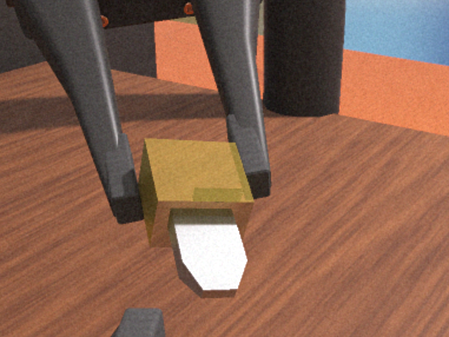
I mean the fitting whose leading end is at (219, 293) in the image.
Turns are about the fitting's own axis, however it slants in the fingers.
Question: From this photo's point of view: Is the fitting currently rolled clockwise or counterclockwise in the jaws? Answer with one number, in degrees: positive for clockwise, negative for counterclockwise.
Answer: +16.5
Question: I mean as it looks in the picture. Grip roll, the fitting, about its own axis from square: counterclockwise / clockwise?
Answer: clockwise
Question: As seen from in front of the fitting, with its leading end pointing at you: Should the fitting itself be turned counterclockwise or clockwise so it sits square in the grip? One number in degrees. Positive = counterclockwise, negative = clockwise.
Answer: +16.5
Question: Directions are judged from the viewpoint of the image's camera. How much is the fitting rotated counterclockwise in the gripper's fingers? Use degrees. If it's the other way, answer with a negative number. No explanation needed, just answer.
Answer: -16.5
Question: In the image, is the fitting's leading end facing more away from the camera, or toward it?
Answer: toward
